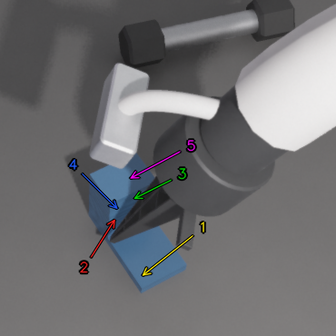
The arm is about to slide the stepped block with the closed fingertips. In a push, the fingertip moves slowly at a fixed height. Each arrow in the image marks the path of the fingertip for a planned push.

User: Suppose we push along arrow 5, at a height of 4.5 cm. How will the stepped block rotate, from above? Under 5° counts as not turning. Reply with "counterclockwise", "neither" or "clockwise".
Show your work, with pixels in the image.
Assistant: The push goes from (179, 151) to (131, 177).
In the image, it goes mostly left.
The center of mass is at (126, 209). Projected to the push's height, it's at (127, 198).
The push's line passes above the center of mass.
Pushing left, above the center of mass, turns it counterclockwise.
Answer: counterclockwise
